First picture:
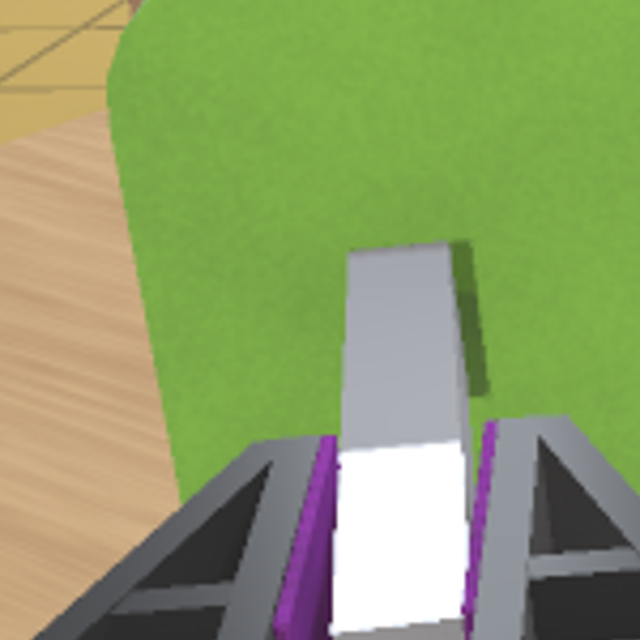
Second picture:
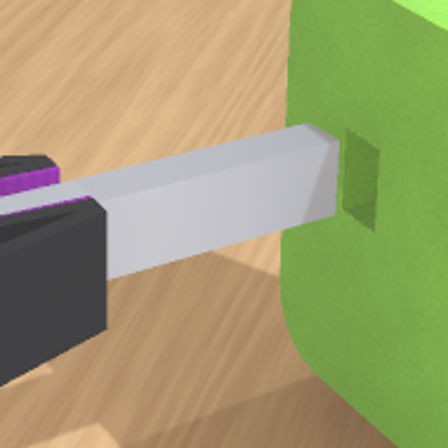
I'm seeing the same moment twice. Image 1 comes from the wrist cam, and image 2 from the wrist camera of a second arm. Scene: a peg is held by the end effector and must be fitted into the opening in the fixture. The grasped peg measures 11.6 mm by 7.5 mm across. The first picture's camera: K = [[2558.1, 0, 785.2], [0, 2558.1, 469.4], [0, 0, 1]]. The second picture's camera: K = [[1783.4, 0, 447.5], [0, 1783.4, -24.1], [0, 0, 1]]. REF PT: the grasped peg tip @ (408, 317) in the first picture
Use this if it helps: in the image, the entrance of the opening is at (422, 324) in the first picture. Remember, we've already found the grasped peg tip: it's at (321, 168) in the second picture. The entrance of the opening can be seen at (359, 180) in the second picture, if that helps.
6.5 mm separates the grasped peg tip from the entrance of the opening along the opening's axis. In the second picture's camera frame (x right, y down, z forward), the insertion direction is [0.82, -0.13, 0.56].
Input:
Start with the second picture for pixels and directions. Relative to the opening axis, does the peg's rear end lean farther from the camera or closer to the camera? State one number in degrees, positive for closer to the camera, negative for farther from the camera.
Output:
5
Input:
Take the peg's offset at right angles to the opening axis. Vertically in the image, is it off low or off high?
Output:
High
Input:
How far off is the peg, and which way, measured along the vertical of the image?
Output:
3 mm toward the top
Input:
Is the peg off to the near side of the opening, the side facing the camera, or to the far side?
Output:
near
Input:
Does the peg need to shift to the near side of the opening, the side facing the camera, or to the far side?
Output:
far
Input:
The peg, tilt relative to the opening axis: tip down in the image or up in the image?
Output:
up
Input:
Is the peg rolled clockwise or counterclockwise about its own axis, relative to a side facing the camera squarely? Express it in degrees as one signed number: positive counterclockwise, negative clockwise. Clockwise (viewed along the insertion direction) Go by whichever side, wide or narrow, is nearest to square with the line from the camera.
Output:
-30
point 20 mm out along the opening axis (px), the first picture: (401, 428)
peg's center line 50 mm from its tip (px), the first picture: (414, 617)
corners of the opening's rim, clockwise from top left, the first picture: (352, 251), (469, 241), (489, 396), (376, 406)
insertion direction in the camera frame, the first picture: [-0.05, -0.42, 0.90]
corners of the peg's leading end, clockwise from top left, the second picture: (308, 122), (339, 140), (335, 214), (304, 195)
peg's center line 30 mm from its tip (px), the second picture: (140, 216)
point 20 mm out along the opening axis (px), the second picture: (238, 208)
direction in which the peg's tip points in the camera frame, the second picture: [0.76, -0.15, 0.63]
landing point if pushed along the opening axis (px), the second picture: (360, 159)
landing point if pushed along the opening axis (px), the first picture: (415, 286)
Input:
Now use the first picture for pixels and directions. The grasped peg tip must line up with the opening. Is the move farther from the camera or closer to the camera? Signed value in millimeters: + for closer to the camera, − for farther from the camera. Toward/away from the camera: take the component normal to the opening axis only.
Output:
-3
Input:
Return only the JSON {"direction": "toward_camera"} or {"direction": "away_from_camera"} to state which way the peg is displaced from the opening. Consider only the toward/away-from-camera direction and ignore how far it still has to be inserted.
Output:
{"direction": "toward_camera"}
